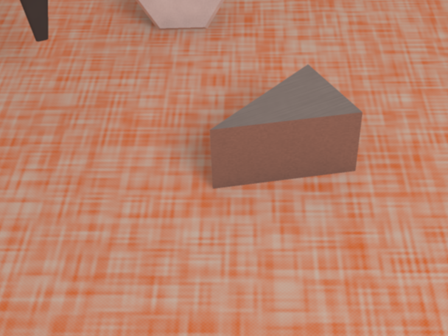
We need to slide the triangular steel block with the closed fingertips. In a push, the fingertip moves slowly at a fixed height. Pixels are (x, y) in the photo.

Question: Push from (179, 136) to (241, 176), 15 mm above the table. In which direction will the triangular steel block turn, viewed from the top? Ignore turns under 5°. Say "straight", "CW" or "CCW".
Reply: CCW
